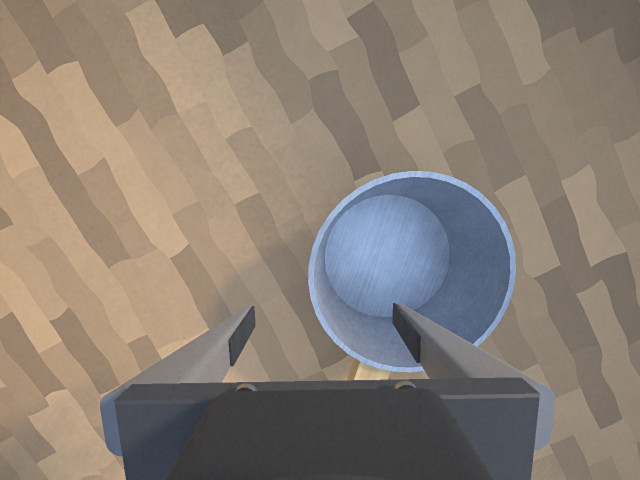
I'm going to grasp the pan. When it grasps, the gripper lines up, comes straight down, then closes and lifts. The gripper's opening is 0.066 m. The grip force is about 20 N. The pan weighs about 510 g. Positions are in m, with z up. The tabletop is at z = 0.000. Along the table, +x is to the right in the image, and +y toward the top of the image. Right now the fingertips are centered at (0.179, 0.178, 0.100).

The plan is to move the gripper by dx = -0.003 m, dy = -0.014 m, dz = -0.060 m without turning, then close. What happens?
It swings in the fingers, since they grip too far from its center of mass.

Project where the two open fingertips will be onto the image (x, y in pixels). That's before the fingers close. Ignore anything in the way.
(272, 297) and (363, 295)

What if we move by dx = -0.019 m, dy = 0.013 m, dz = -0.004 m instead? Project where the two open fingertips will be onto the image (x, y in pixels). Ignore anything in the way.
(217, 286) and (351, 283)
